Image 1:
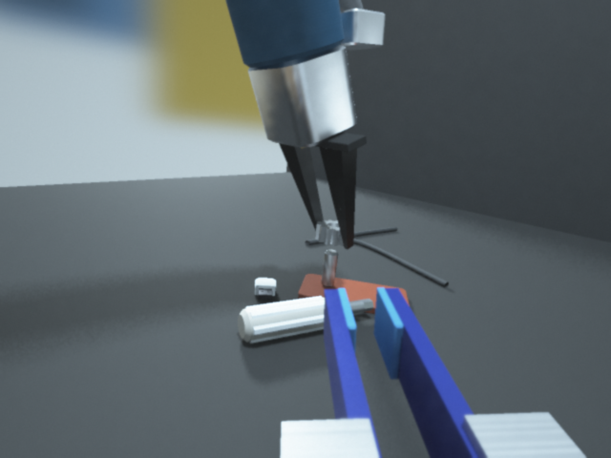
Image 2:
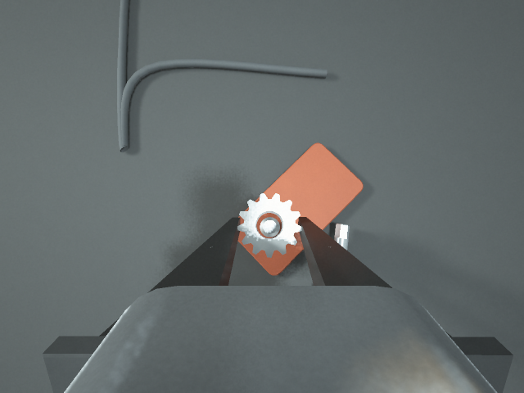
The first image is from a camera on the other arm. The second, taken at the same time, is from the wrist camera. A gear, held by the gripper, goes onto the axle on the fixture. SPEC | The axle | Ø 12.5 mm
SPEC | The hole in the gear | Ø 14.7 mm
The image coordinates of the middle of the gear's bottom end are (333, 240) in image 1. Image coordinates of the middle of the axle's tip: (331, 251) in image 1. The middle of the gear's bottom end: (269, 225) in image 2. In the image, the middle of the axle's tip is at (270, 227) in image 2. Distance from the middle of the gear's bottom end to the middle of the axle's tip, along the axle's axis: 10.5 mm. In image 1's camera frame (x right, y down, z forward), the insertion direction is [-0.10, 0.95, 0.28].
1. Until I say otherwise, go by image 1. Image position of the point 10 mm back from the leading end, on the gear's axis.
(334, 229)

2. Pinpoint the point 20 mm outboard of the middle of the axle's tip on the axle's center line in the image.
(334, 230)

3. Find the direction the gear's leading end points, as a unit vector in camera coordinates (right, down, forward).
[-0.10, 0.95, 0.28]

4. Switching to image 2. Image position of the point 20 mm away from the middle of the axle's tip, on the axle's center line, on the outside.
(270, 226)

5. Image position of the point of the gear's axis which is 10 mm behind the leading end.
(269, 225)

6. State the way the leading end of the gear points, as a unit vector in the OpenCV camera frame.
[0.02, 0.13, 0.99]

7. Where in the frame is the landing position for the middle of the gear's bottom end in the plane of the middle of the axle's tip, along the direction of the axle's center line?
(269, 225)

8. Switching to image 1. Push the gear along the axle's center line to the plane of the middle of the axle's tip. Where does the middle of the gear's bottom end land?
(332, 250)

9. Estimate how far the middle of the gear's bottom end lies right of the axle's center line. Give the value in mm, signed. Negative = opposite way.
+0.1

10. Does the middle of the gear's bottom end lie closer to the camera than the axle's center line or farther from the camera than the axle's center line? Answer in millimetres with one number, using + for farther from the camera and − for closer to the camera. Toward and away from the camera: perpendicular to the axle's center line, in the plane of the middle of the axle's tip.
+0.8
